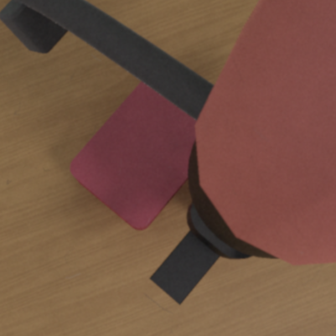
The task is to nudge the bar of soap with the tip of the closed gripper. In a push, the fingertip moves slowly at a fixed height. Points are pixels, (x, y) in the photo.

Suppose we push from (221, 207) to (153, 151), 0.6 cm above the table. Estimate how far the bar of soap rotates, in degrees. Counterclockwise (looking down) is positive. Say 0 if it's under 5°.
0
